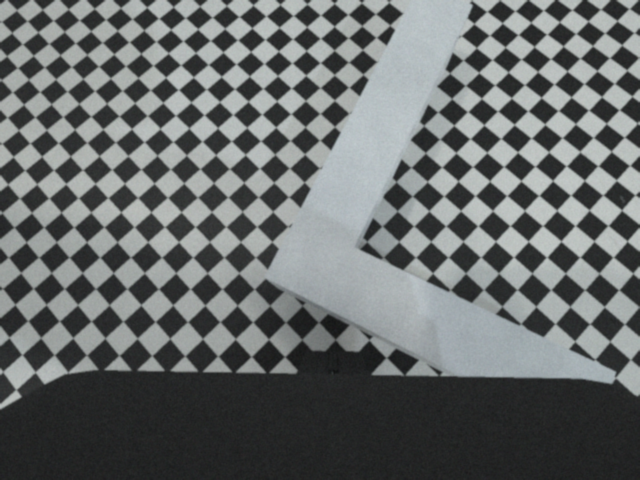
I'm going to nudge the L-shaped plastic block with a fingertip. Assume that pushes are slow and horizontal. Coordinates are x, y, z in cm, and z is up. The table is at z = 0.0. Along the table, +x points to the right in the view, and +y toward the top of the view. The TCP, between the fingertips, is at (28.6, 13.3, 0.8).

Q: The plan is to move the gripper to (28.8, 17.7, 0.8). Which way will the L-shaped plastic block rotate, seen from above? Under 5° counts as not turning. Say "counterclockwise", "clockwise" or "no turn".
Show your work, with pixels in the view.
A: The push goes from (332, 368) to (336, 249).
In the view, it goes mostly up.
The center of mass is at (401, 223). Projected to the push's height, it's at (397, 229).
The push's line passes left of the center of mass.
Pushing up, left of the center of mass, turns it clockwise.
Answer: clockwise
